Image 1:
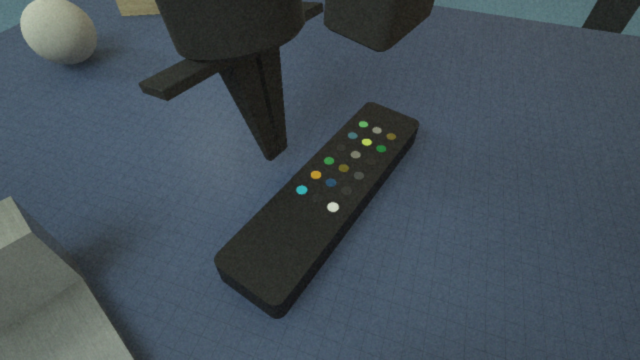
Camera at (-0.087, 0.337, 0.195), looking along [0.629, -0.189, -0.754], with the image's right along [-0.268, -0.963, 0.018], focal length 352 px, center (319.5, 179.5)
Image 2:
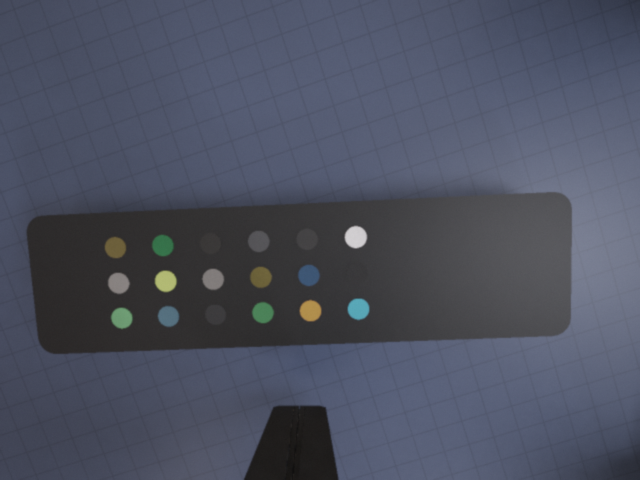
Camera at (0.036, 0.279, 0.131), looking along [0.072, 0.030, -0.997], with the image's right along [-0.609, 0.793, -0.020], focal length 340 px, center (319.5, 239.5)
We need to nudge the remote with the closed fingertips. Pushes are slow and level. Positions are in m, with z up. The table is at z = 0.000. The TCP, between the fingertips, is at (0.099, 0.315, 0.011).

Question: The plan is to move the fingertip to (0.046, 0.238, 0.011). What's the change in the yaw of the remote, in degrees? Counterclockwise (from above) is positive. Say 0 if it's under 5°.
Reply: -34
